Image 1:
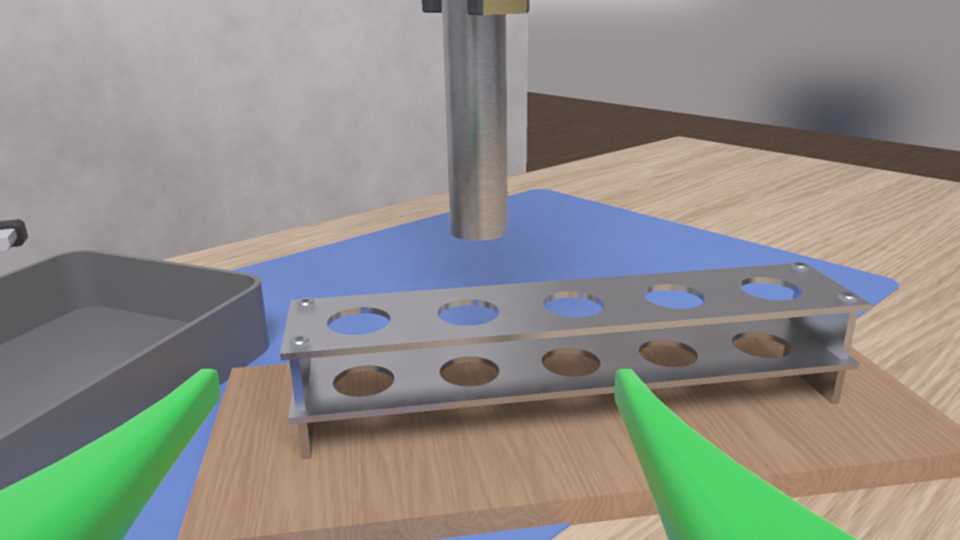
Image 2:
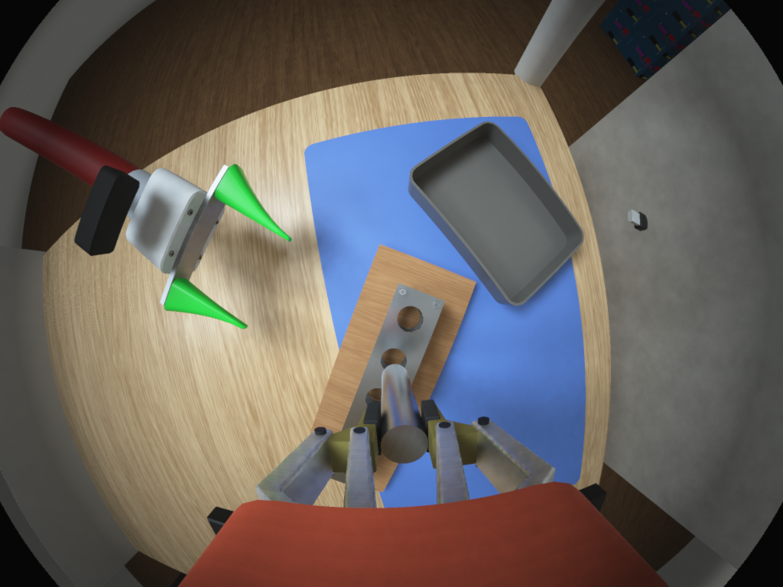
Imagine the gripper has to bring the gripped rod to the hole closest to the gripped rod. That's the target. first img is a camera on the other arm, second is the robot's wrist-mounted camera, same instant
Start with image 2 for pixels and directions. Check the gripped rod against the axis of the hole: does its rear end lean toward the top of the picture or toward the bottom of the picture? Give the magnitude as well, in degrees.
1° down

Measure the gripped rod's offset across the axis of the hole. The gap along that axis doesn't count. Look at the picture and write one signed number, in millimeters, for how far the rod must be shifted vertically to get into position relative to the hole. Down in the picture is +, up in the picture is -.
-5 mm

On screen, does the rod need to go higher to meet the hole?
Yes
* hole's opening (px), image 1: (468, 311)
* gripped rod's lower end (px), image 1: (479, 231)
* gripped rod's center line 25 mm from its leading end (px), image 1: (477, 155)
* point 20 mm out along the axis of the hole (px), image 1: (467, 256)
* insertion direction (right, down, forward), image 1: [0.01, 0.93, 0.37]
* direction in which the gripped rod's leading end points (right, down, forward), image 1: [0.02, 0.94, 0.34]
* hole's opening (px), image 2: (393, 360)
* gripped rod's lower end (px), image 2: (394, 376)
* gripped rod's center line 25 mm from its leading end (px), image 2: (396, 388)
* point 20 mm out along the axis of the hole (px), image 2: (393, 367)
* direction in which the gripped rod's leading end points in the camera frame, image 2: [-0.03, -0.01, 1.00]
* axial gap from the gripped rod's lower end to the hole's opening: 27 mm
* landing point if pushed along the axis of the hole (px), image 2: (394, 366)
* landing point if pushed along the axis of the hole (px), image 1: (479, 307)

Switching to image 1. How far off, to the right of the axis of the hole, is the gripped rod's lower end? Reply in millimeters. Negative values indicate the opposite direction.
+4

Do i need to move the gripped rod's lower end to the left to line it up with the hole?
yes

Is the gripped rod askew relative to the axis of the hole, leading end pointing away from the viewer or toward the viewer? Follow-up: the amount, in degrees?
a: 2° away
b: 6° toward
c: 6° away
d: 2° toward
d

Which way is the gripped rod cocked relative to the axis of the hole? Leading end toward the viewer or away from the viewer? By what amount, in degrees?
2° toward
